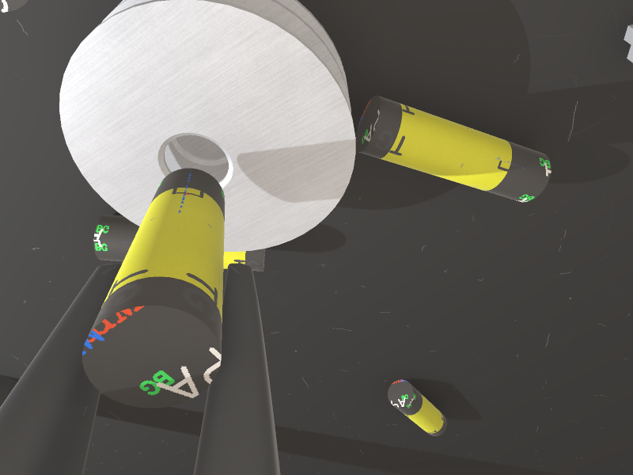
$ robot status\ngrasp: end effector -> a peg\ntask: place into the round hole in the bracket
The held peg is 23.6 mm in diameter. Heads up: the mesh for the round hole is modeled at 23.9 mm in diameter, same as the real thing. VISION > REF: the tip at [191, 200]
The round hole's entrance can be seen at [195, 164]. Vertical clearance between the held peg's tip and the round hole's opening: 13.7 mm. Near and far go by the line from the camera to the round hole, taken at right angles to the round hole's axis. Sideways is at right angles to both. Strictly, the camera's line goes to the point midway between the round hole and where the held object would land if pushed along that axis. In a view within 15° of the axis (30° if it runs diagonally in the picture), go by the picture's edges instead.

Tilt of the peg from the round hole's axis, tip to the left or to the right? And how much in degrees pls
1 degree left

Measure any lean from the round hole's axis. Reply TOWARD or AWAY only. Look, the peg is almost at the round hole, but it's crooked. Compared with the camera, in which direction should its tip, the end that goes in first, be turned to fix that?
TOWARD

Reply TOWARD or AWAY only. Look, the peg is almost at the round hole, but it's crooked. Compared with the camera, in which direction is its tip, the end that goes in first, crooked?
AWAY

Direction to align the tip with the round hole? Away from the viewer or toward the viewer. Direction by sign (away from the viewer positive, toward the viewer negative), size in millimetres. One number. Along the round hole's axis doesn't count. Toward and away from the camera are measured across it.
-5

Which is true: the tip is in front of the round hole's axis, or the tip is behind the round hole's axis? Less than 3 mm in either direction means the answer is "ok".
behind
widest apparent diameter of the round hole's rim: 67 px
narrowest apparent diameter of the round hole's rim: 50 px
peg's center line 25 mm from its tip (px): [184, 228]
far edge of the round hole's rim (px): [189, 187]
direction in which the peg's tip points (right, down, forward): [-0.19, -0.43, 0.88]
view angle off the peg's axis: 21 degrees
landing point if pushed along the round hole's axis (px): [198, 176]
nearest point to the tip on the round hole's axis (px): [188, 188]
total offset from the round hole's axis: 6 mm
